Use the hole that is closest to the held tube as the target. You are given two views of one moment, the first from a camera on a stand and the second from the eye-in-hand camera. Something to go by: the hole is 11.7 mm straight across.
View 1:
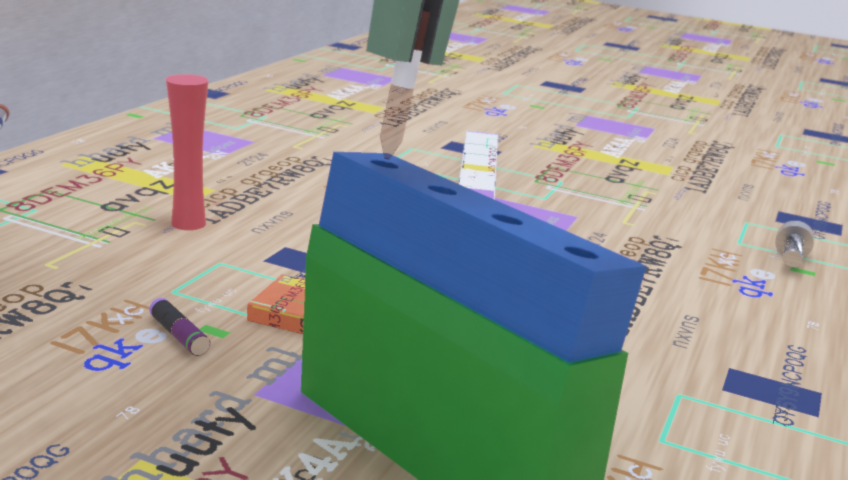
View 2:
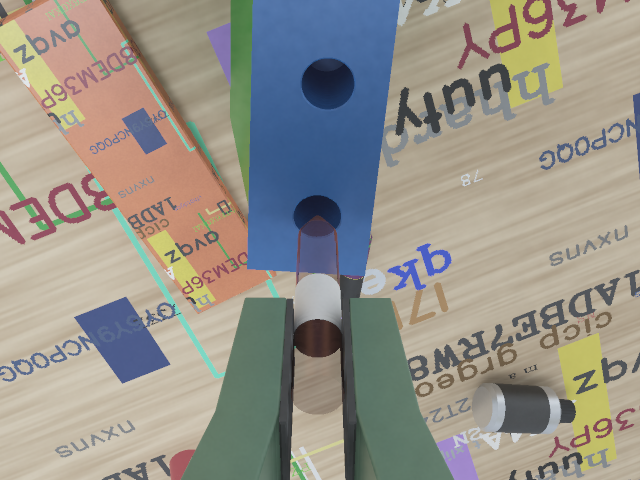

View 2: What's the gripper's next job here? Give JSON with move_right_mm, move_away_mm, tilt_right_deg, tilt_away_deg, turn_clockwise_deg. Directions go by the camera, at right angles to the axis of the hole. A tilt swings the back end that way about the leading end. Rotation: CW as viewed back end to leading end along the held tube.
{"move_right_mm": -0.1, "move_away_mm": 0.7, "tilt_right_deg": 0, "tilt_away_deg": 0, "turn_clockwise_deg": 0}

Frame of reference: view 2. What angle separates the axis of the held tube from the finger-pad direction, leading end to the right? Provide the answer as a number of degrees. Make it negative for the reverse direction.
0
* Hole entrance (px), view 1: [384, 163]
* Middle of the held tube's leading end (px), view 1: [386, 158]
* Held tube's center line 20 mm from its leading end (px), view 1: [397, 109]
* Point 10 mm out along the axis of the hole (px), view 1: [389, 139]
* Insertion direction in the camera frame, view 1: [-0.22, 0.94, 0.27]
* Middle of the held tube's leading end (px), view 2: [317, 219]
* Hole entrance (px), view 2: [317, 217]
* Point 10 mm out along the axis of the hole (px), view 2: [317, 238]
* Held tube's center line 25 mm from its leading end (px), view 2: [317, 279]
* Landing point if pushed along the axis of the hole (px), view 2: [317, 214]
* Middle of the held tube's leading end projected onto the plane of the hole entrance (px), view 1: [385, 164]
